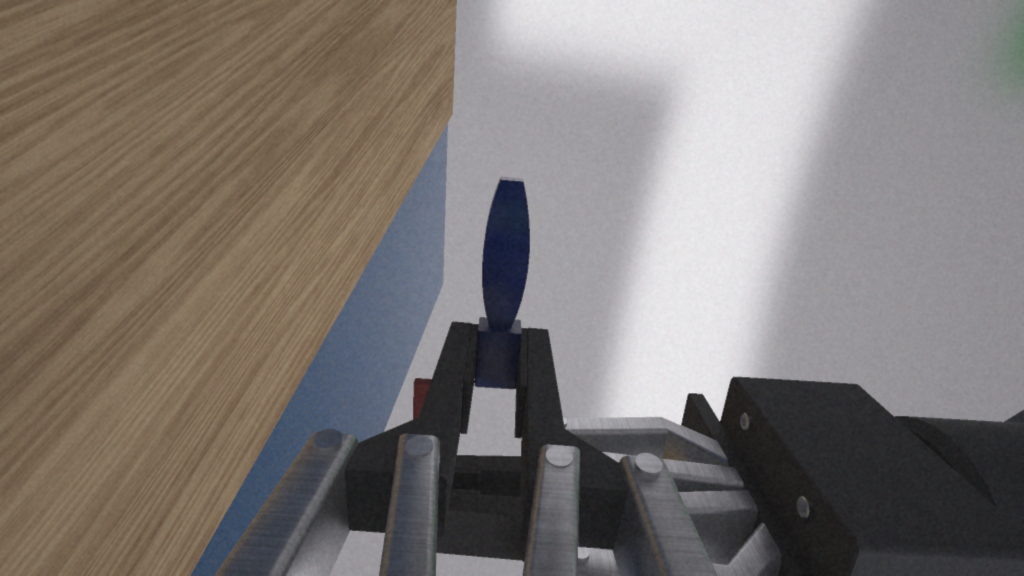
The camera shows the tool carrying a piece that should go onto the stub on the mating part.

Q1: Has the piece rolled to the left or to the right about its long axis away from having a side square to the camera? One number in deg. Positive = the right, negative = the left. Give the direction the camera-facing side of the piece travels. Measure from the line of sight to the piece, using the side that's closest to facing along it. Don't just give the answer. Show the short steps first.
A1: Across its leading end, its midline runs from (475, 379) to (515, 381)
Square to the camera, that would run from (475, 379) to (515, 382)
So it's rolled about 1° to the right
Final answer: 1

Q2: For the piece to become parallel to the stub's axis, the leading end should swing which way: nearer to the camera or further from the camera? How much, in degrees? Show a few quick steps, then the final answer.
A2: If it were straight, the piece would be seen about 59° from end-on
It's seen about 59° from end-on
Its rear end leans 59 - 59 = 0°
Final answer: 0°

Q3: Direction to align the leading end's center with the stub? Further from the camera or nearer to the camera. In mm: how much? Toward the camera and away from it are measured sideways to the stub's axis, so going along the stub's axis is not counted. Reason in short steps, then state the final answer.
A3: Leading end at (495, 380), stub at (424, 381)
Gap along the axis ≈ 0.2 mm
Pushed straight on, it lands at (495, 381)
Its miss has a component of 3.1 px further from the camera
Scale that way ≈ 2.13 px/mm
Offset = 3.1 / 2.13 = 1.5 mm
Final answer: nearer, 1.5 mm

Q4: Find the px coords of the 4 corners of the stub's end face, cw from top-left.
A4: (414, 377), (436, 379), (434, 385), (413, 383)

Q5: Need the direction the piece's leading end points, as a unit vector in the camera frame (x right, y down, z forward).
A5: [-0.08, 0.93, 0.36]

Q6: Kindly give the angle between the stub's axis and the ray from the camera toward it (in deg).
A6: 59°

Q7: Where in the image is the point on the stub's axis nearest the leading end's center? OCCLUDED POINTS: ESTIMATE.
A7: (424, 380)
